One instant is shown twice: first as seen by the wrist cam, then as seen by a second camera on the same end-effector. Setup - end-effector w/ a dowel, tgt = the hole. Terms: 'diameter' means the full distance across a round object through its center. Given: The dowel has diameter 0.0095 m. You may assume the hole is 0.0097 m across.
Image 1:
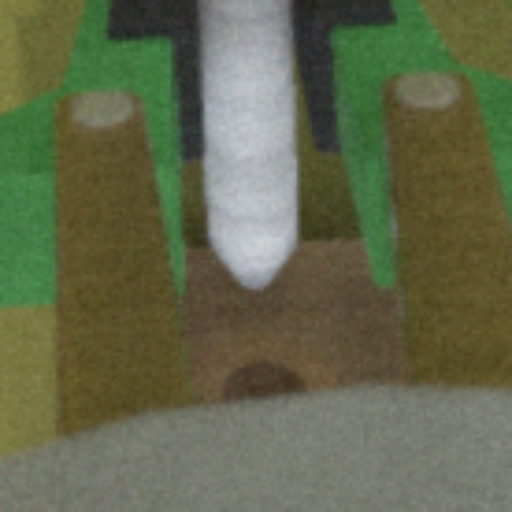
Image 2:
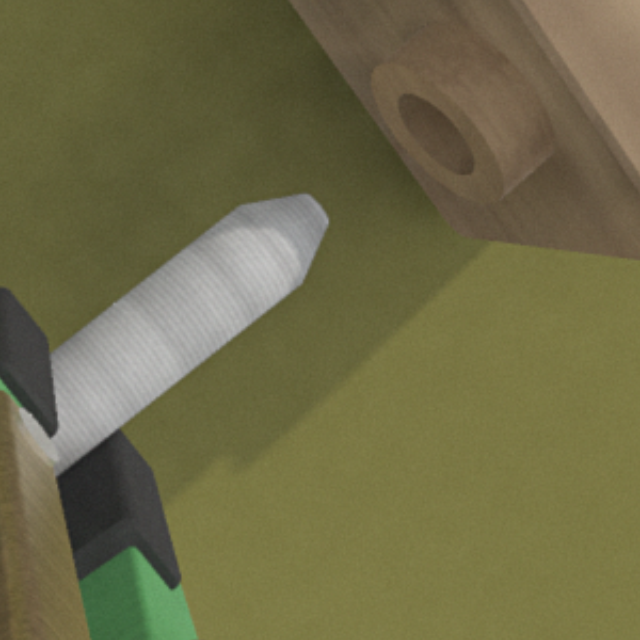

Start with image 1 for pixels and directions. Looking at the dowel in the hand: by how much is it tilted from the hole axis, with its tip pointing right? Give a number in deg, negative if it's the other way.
-1

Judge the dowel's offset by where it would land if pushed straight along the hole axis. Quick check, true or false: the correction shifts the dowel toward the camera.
True

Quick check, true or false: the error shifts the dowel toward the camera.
False

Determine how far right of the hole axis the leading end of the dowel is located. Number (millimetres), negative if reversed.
-0.2

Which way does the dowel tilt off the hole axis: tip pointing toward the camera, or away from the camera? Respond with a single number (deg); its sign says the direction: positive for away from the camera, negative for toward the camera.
-3

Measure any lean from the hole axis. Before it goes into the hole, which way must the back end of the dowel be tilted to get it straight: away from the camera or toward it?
The back end must be tilted 3° toward the camera.
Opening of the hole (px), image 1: [264, 401]
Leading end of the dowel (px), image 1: [254, 275]
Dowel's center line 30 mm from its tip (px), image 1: [245, 43]
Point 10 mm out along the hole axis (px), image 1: [260, 334]
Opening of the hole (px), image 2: [435, 134]
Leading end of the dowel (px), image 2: [316, 208]
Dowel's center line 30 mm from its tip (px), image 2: [70, 401]
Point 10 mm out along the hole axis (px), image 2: [356, 202]
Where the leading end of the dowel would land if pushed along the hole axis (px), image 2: [403, 134]
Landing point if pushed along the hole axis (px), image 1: [259, 350]

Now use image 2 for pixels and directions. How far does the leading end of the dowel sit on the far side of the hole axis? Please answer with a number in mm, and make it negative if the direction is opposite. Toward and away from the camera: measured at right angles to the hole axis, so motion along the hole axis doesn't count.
6.0

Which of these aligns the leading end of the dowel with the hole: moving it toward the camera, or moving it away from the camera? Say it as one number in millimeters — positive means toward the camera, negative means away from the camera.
6.0
